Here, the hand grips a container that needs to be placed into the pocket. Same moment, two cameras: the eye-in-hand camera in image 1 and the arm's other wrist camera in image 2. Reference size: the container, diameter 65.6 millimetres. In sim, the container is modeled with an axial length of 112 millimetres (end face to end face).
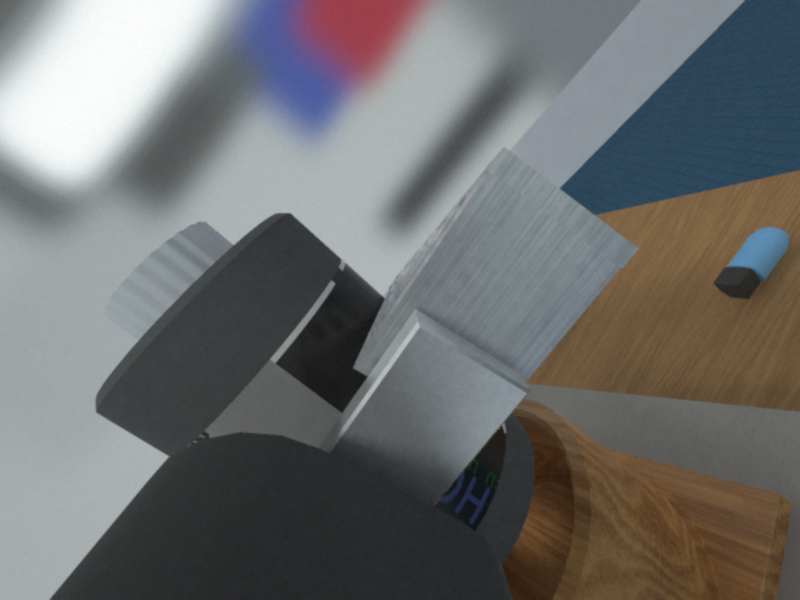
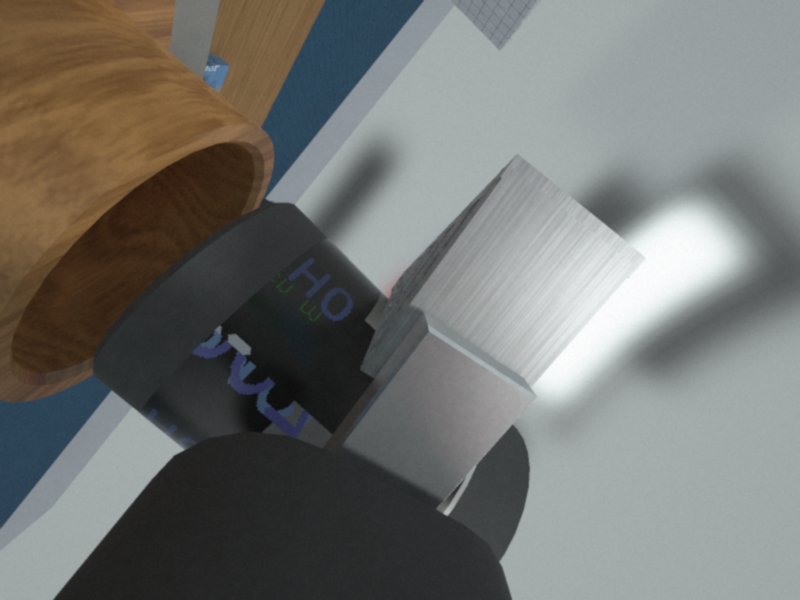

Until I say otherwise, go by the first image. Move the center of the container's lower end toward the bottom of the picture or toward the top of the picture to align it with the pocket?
down

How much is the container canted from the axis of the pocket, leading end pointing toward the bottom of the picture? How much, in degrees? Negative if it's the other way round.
4

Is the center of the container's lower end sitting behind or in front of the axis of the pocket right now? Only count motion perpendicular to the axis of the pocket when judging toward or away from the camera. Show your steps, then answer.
The first image: leading end at [453, 490], pocket at [476, 511]
The second image: leading end at [205, 282], pocket at [168, 262]
Let g be the gap along the axis, d the offset away from the first image's camera, and s the offset downward in the first image
s ≈ -1.8 mm
In the first image it looks 9.1 mm out along the axis: 0.79 g + 0.61 d = 9.1
In the second image it looks -1.5 mm across the axis (down is positive): -0.88 d - 0.48 s = -1.5
Solving: g = 9.4 mm, d = 2.7 mm
Answer: behind

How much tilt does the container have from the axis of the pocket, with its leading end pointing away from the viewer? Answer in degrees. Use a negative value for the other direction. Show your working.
If it were straight, the container would be seen about 56° from end-on
It's seen about 51° from end-on
Its tail end leans 56 - 51 = 5° toward the viewer, so its leading end points away from the viewer
Answer: 5

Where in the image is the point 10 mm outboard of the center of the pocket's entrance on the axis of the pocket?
[453, 497]

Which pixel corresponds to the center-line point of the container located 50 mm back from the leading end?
[342, 406]

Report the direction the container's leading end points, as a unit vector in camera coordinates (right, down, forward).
[0.71, 0.65, 0.28]

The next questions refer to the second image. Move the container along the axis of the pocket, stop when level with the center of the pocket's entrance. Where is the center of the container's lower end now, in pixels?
[175, 260]

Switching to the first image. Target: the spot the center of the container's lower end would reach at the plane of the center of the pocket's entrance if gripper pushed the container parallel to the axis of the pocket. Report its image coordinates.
[473, 503]

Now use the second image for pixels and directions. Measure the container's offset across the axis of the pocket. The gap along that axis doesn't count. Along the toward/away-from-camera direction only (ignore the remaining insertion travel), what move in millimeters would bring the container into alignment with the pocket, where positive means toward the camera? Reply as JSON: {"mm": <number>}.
{"mm": 2.9}

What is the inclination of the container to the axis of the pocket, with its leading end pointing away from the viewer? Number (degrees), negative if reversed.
-1
